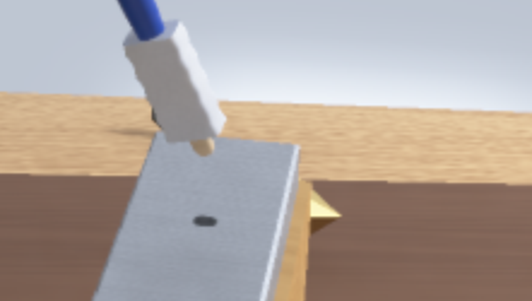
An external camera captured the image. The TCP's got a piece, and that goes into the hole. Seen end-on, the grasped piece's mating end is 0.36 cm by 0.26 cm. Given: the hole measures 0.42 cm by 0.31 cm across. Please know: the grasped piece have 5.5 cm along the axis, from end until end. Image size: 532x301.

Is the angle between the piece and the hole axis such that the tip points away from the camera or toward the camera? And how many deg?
Away, 3°

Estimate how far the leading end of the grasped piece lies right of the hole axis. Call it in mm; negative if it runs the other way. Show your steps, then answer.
Tip at [206, 152], hole at [205, 221]
Gap along the axis ≈ 11.6 mm
Pushed straight in, it lands at [206, 212]
Its miss has a component of 0.8 px right
Scale that way ≈ 6.05 px/mm
Offset = 0.8 / 6.05 = 0.1 mm
Final answer: +0.1

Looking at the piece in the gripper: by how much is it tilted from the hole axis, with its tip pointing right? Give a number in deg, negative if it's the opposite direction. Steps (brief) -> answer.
Tip at [206, 152]
20 mm back along its center line: [161, 55]
If it were straight, that would be at [207, 44]
The difference has a component of 45.4 px left
At about 6.36 px/mm, that's 45.4 / 6.36 = 7.1 mm
Its tail end leans asin(7.1 / 20) = 21° that way, so its tip points right
Final answer: +21

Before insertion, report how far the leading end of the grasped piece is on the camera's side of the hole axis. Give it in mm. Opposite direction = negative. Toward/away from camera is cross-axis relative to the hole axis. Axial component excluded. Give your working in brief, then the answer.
Tip at [206, 152], hole at [205, 221]
Gap along the axis ≈ 11.6 mm
Pushed straight in, it lands at [206, 212]
Its miss has a component of 9.1 px away from the camera
Scale that way ≈ 3.35 px/mm
Offset = 9.1 / 3.35 = 2.7 mm
Final answer: -2.7
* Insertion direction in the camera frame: [0.06, 0.88, 0.46]
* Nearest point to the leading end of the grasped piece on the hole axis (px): [205, 161]
